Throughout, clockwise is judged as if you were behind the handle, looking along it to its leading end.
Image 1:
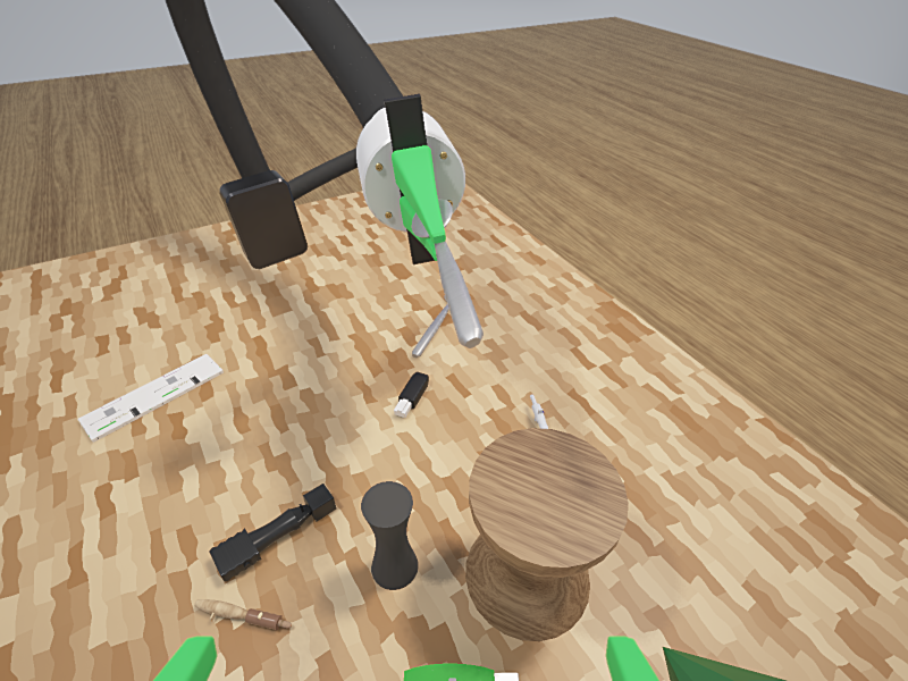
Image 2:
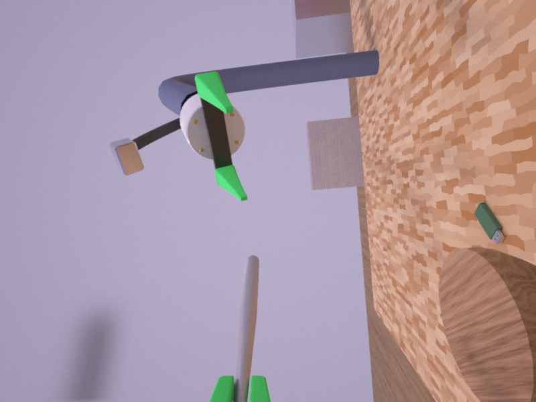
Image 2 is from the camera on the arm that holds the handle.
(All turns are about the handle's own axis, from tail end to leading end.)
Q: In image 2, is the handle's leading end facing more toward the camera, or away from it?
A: away
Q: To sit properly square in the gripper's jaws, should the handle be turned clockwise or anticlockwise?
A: anticlockwise
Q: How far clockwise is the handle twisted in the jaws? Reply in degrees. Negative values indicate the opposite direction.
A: 23
